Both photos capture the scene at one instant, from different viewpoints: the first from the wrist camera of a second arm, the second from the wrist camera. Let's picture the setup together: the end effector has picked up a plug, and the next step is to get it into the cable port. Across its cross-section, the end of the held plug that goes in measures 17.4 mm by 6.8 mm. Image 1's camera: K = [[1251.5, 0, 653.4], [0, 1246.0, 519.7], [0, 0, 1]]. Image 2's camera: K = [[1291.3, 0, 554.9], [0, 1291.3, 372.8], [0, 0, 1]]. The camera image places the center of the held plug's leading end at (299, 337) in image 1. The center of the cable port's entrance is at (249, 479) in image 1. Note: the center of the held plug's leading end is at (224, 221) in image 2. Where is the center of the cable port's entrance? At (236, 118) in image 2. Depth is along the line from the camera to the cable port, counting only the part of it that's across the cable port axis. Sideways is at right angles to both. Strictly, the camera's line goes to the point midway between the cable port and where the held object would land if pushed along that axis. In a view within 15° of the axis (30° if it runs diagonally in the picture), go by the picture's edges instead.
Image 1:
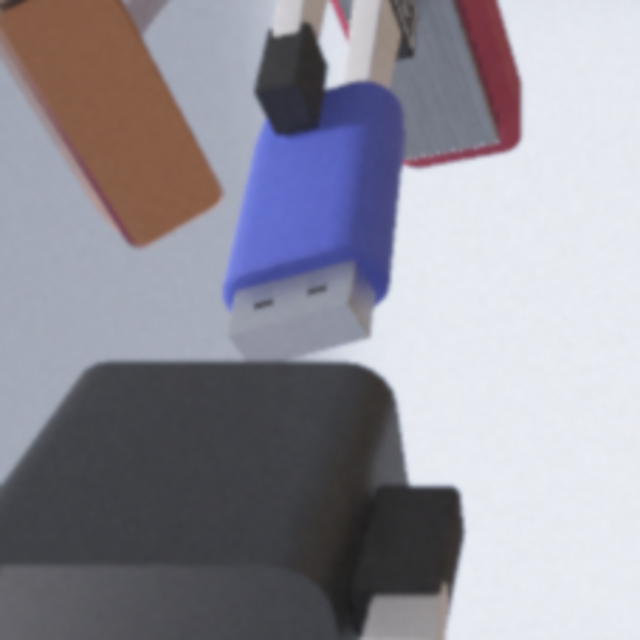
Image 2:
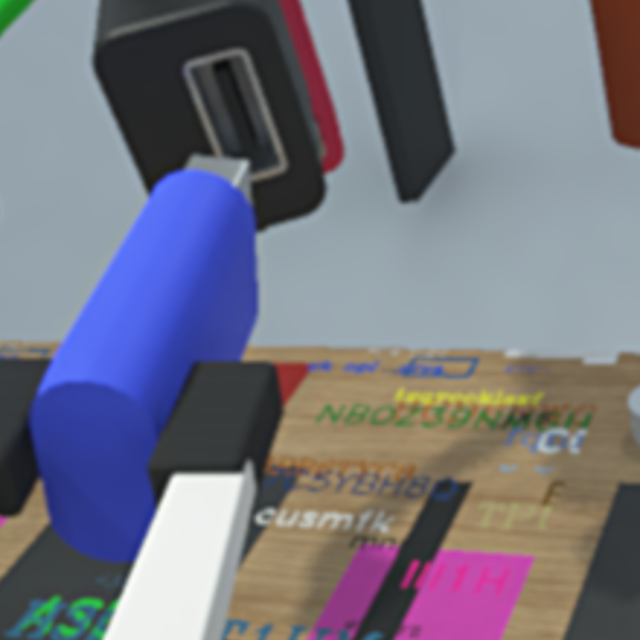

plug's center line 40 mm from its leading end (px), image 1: (329, 153)
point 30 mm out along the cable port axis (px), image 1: (307, 349)
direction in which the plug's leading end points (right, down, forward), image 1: [0.06, 0.78, -0.62]
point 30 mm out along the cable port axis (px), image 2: (246, 223)
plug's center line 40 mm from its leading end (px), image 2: (127, 421)
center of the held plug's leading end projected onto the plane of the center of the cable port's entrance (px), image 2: (218, 120)
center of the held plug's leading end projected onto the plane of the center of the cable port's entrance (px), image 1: (241, 461)
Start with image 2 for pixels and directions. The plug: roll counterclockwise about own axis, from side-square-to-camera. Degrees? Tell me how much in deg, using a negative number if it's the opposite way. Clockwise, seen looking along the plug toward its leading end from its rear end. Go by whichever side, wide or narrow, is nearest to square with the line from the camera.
25
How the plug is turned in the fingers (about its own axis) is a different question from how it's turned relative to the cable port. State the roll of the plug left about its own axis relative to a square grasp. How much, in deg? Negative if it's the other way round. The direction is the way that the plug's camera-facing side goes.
-5
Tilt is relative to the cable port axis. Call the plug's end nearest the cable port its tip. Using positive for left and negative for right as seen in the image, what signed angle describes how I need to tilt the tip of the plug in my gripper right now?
15°
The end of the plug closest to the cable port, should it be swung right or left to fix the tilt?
It should be swung left.
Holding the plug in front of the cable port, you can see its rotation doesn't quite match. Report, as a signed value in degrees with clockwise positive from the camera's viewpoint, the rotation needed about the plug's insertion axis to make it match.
-16 degrees
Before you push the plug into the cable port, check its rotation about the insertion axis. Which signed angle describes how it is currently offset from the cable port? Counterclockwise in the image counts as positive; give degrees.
-16°
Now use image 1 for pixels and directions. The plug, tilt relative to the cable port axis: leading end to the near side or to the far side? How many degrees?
far side, 11°
